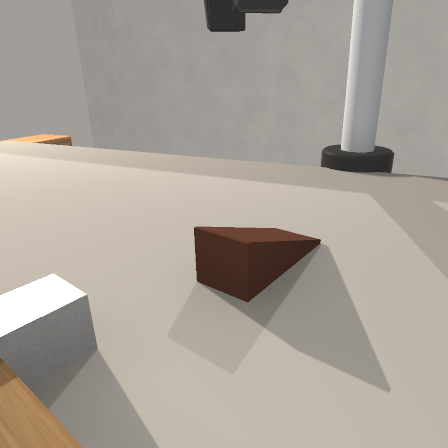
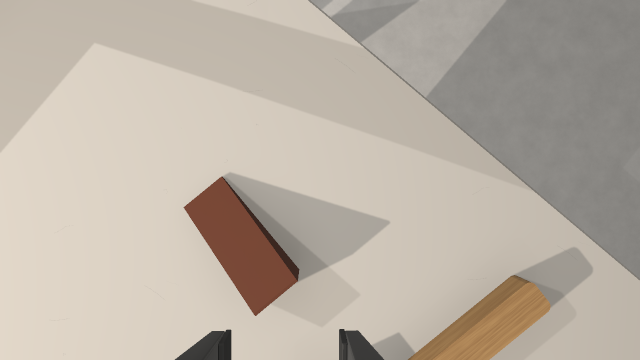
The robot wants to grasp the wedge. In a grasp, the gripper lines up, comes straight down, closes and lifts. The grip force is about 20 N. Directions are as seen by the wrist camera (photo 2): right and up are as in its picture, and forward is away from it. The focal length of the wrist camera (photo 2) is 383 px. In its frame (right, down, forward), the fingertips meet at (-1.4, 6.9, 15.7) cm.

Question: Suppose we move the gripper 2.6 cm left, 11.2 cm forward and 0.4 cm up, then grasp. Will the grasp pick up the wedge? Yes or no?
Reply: No

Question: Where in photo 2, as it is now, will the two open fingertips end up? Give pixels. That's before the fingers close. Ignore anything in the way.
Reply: (231, 272) and (293, 272)

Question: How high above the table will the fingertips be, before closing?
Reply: 1.7 cm

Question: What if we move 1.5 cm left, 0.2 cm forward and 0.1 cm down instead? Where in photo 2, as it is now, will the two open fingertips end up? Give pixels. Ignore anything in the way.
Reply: (195, 349) and (301, 348)

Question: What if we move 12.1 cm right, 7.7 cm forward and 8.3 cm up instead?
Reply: (458, 157) and (529, 157)
